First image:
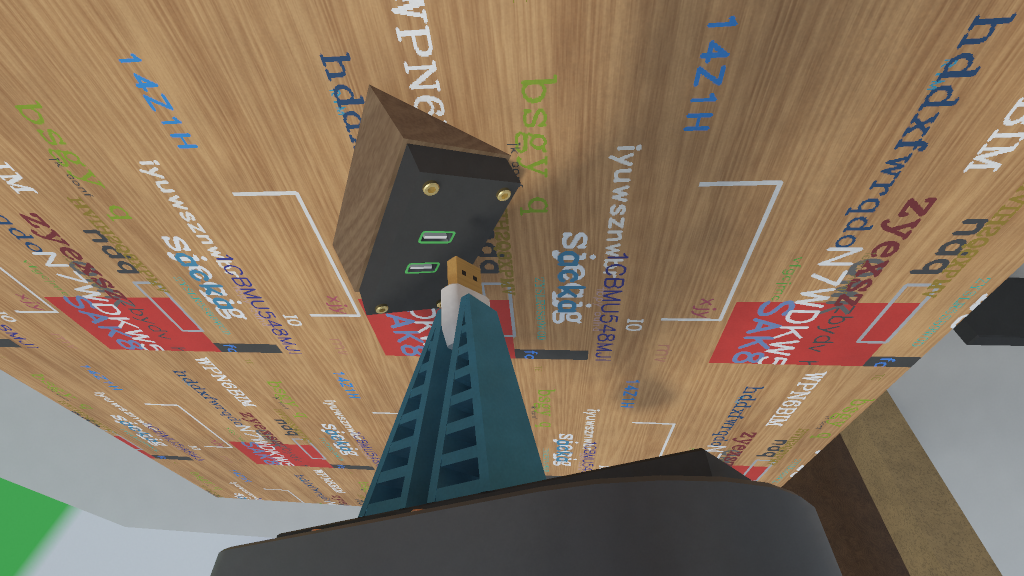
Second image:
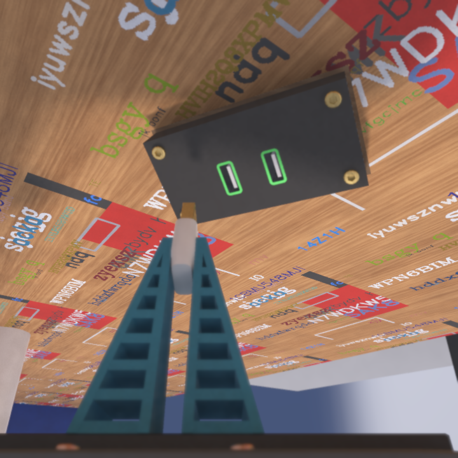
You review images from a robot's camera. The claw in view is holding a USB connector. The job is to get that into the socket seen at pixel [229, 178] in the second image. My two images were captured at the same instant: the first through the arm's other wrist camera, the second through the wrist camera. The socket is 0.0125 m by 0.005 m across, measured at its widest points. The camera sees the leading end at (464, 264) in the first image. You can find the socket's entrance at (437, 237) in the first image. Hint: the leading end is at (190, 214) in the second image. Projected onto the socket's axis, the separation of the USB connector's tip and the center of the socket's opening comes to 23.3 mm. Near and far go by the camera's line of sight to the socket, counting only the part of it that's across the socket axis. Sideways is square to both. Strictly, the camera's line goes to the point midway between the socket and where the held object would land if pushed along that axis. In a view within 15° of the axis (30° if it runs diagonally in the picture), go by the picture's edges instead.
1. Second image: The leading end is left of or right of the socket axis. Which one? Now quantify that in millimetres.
left, 6.0 mm
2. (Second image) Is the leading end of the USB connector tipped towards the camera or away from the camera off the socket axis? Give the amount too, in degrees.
towards, 5°
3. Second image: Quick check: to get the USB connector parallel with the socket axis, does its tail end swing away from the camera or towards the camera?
towards
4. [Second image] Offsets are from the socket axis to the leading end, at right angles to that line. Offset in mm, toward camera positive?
-9.7 mm
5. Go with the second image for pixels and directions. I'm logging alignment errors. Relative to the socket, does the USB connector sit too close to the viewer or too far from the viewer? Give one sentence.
It sits too far from the viewer.
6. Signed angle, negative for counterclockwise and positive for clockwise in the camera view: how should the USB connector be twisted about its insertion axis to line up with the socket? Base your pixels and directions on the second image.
-22°
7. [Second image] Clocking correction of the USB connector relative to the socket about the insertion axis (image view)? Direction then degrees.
CCW 22 deg
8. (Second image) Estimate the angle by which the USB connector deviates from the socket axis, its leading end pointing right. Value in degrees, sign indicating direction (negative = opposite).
-17
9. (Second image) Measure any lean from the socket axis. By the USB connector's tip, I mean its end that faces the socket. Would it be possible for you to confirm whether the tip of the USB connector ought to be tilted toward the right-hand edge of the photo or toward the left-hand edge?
It ought to be tilted toward the right-hand edge.
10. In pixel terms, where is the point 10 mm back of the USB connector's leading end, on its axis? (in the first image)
(465, 289)
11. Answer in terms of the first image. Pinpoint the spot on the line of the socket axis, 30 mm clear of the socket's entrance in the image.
(463, 299)
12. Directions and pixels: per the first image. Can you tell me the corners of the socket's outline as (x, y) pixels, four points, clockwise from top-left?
(424, 232), (453, 233), (449, 241), (420, 241)
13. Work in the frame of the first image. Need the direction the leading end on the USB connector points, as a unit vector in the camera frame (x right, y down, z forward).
[-0.11, -0.86, 0.50]
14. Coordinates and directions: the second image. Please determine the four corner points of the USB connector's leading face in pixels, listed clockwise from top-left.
(182, 202), (195, 202), (197, 226), (185, 226)
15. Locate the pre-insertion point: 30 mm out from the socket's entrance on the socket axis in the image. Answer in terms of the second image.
(210, 212)
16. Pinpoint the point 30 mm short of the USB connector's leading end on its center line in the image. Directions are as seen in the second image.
(183, 276)
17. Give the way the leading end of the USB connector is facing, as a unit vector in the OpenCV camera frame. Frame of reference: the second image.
[0.00, -0.67, 0.74]
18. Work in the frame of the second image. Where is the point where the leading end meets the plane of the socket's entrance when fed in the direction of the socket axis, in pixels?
(206, 188)
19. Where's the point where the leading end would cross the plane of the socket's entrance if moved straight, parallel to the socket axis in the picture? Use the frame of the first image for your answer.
(442, 216)
